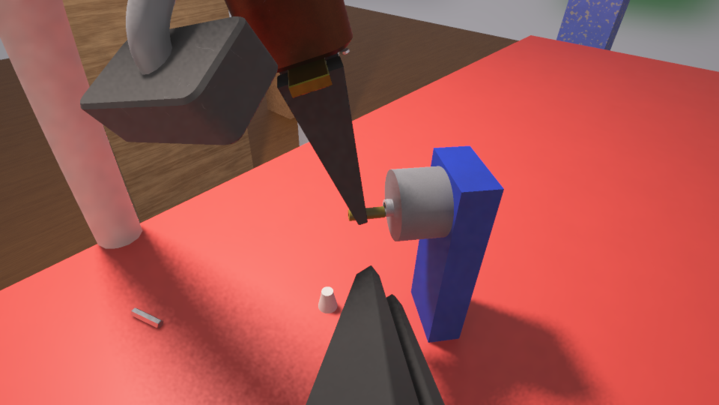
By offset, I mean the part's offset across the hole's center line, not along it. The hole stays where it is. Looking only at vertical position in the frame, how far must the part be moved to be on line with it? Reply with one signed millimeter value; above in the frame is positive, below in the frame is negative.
+2.8 mm
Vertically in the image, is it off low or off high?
Low
